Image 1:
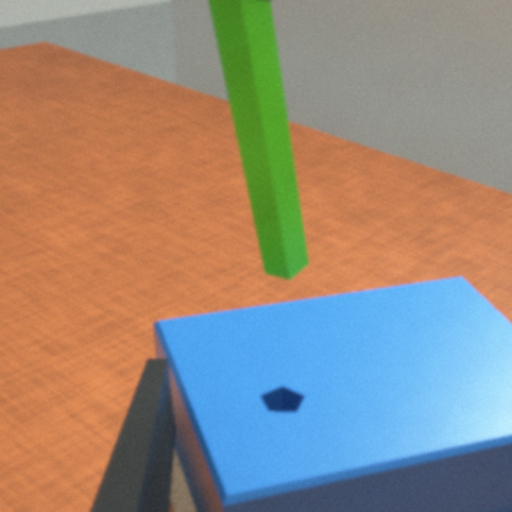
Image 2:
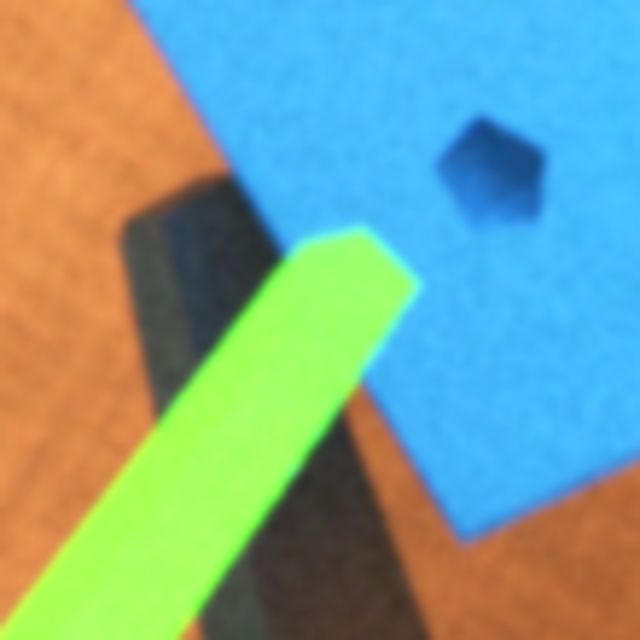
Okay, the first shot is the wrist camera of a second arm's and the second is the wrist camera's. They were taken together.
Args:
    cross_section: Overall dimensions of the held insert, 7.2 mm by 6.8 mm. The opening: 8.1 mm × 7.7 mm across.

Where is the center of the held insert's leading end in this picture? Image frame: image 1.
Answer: (285, 264)

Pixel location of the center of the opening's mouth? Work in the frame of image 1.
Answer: (282, 400)

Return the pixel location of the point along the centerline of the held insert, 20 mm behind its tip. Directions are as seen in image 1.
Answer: (267, 159)

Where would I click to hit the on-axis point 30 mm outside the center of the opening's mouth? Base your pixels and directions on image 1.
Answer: (286, 246)

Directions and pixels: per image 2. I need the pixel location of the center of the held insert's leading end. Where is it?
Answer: (358, 279)

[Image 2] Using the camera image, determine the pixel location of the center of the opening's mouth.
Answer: (493, 176)

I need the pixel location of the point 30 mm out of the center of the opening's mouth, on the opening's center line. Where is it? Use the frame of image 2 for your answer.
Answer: (341, 296)

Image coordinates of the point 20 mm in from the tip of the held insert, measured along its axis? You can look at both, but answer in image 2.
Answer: (214, 477)

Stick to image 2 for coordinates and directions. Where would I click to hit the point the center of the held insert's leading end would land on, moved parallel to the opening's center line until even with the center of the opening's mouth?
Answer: (492, 174)

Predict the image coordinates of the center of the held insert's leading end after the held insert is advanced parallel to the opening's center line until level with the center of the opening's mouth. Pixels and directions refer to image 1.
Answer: (282, 399)

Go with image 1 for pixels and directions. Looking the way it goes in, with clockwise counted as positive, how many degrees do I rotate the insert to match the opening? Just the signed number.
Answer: -27.5

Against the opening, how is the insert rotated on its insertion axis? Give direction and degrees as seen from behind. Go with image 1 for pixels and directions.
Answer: Clockwise 27.5°

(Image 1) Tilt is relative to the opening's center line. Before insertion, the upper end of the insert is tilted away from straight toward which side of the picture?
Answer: Left

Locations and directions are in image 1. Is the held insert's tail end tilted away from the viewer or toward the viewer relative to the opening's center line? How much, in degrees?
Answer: 16.2° toward

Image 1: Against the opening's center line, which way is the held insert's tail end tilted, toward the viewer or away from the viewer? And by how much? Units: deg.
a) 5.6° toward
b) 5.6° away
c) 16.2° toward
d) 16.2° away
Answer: c
